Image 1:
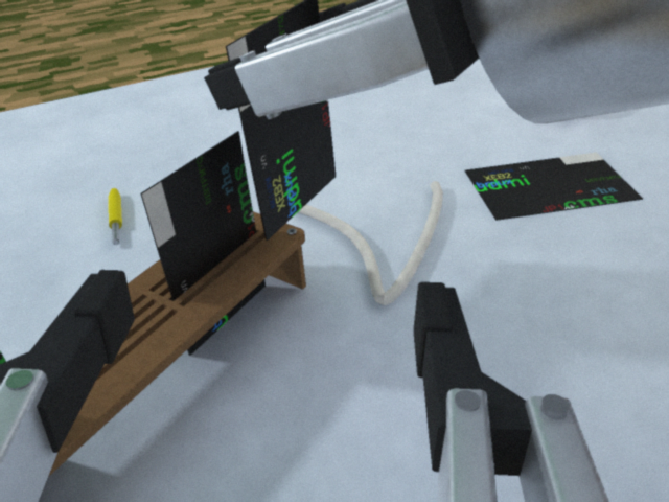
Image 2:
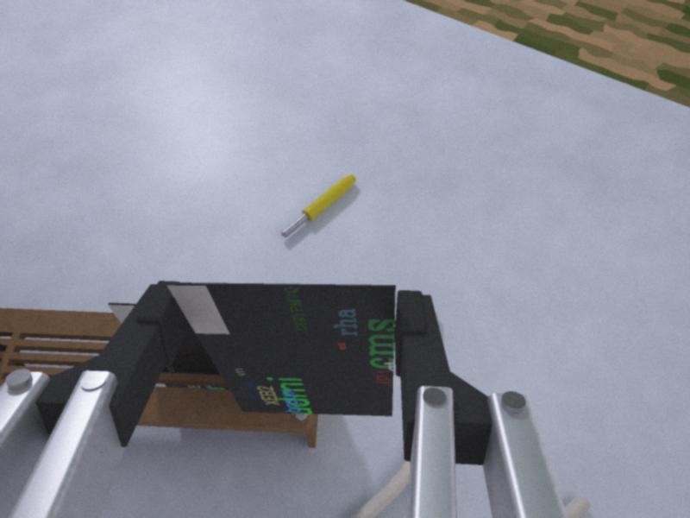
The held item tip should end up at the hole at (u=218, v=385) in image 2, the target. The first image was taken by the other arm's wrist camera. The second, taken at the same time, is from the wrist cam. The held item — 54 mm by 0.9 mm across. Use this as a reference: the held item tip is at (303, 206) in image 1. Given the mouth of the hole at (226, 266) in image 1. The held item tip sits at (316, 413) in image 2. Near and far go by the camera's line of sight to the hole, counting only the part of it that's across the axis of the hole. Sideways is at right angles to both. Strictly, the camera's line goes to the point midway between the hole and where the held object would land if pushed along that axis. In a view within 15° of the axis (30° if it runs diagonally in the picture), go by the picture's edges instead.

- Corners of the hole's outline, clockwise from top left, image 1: (178, 304), (264, 232), (269, 234), (183, 306)
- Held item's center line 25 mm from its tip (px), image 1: (295, 160)
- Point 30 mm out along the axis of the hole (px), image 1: (214, 209)
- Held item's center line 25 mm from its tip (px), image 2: (309, 386)
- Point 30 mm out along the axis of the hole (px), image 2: (201, 352)
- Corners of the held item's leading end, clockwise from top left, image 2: (247, 409), (388, 414), (388, 416), (246, 412)
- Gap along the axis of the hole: 12 mm
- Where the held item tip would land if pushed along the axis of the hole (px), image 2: (318, 423)
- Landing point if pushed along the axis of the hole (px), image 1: (305, 227)
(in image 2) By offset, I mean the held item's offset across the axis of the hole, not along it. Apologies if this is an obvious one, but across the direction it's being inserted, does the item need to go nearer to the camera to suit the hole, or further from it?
further
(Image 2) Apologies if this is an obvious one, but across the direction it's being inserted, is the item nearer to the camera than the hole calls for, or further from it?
nearer
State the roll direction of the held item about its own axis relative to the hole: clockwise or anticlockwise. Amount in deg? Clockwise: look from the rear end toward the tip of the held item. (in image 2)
0.0°
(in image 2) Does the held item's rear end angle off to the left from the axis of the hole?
Yes
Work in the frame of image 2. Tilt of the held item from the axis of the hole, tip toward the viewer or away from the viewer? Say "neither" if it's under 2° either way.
neither
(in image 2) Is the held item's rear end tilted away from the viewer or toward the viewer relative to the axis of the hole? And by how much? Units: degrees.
1.3° away
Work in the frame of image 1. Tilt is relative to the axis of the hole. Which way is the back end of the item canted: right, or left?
It's canted left.
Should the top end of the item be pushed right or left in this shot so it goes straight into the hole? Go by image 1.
Right.
